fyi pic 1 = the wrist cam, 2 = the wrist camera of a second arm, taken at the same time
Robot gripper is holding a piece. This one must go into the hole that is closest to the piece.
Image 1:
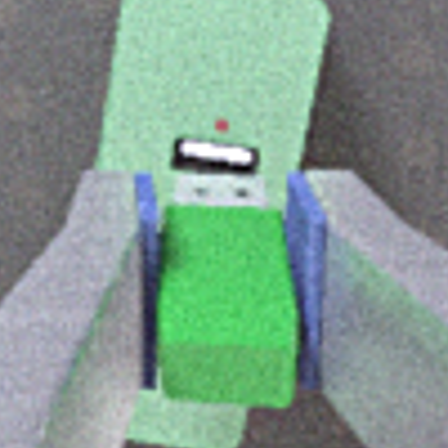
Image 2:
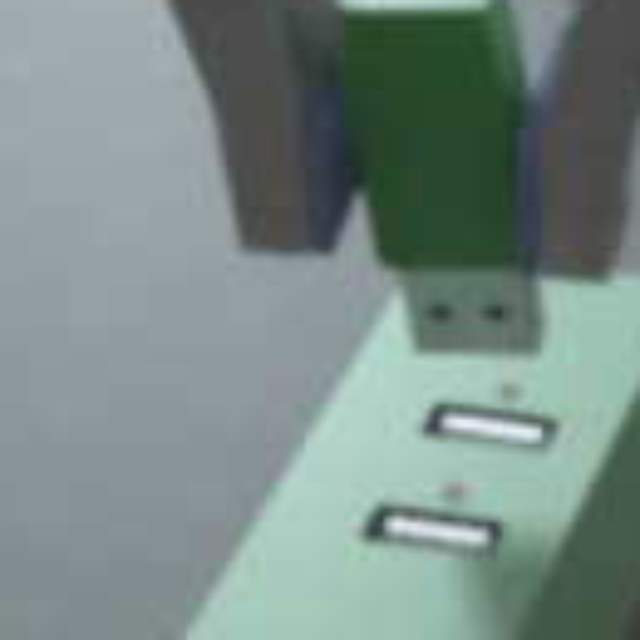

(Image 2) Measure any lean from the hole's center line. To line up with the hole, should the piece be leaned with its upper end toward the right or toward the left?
Its upper end should be leaned toward the right.

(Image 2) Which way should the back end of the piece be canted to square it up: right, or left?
It should be canted right.

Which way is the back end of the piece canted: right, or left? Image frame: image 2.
It's canted left.

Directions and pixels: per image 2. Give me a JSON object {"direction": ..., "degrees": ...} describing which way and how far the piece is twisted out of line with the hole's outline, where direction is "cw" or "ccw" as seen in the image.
{"direction": "ccw", "degrees": 8}

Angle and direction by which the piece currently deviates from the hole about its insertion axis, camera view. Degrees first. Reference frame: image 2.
8° counterclockwise

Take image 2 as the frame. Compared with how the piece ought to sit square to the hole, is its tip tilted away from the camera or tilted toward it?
Away from the camera
